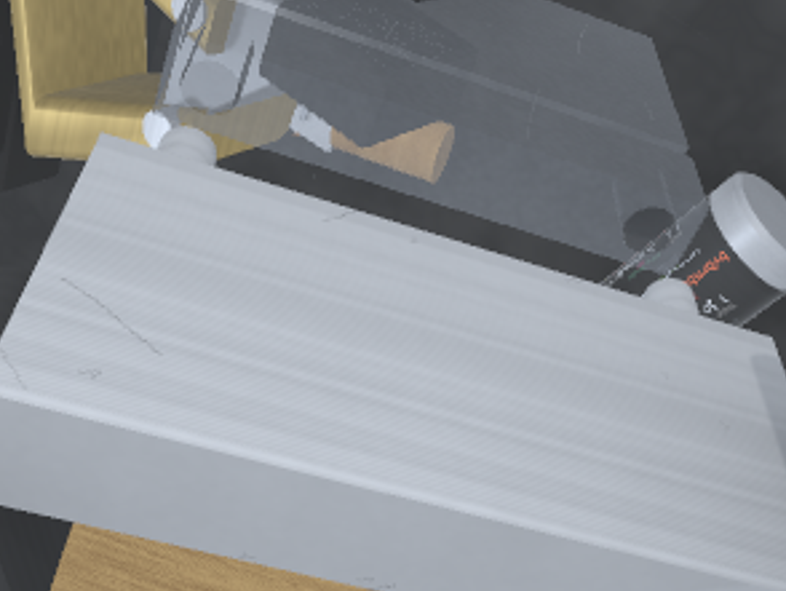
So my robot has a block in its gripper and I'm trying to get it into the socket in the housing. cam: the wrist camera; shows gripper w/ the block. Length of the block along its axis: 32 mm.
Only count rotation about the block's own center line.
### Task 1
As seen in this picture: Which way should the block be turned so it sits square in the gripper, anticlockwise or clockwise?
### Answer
anticlockwise
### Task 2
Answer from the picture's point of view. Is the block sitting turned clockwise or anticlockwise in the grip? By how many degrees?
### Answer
21° clockwise
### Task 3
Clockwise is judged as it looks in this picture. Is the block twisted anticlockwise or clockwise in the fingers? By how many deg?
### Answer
21° clockwise
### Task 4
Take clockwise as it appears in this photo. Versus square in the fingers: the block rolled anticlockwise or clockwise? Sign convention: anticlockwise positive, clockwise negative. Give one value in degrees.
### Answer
-21
